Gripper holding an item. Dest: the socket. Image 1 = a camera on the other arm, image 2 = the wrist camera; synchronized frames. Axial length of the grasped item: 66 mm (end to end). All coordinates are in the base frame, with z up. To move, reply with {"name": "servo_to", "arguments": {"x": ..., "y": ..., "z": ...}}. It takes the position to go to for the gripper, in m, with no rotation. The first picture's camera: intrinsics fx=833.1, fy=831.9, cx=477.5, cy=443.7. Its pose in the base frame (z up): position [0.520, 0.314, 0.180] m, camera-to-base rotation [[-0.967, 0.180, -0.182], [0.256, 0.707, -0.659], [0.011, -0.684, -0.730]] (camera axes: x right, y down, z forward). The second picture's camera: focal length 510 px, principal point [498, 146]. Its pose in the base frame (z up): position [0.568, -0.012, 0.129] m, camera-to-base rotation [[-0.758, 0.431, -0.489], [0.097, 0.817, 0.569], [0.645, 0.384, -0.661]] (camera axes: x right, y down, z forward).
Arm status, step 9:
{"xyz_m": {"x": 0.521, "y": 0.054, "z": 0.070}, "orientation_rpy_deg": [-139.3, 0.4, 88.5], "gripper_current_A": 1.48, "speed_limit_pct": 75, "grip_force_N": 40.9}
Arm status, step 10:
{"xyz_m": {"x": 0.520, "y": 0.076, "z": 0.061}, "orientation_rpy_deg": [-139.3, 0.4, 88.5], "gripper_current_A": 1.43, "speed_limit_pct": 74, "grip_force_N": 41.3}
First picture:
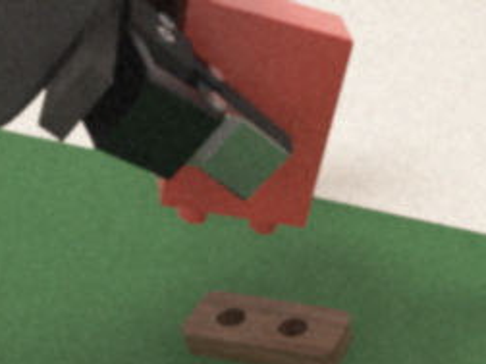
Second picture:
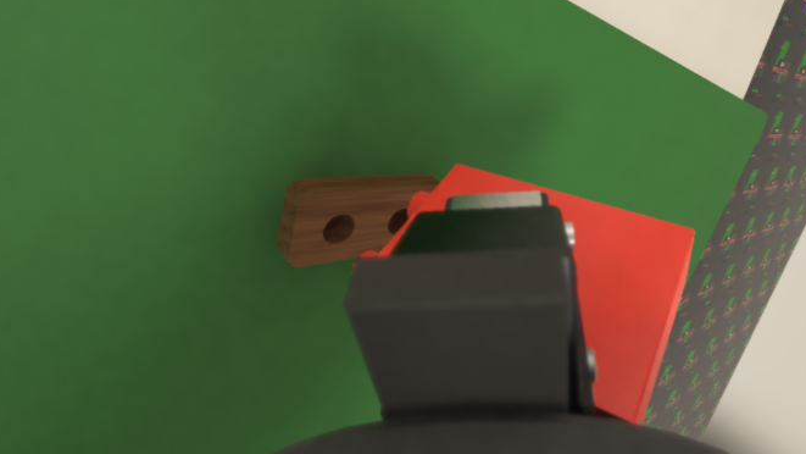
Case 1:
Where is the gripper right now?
{"x": 0.520, "y": 0.076, "z": 0.061}
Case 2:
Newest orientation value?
[-139.3, 0.4, 88.5]
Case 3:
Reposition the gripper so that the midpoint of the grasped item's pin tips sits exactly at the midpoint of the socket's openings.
{"name": "servo_to", "arguments": {"x": 0.516, "y": 0.093, "z": 0.035}}
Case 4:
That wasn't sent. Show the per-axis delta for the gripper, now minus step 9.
{"x": -0.001, "y": 0.022, "z": -0.009}
